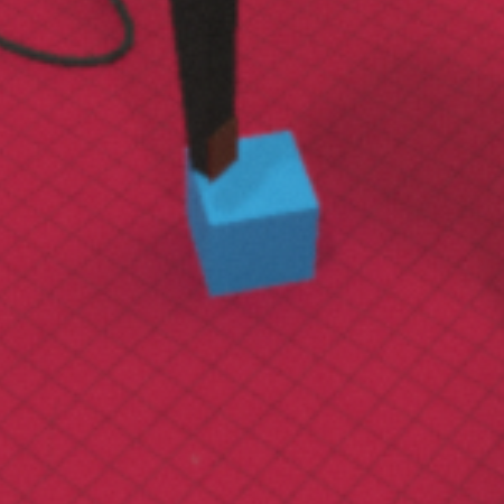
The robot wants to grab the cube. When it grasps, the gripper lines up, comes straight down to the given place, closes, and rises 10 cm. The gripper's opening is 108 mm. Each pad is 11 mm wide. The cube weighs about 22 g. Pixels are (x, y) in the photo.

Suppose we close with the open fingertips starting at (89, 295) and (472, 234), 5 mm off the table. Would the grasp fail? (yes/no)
no
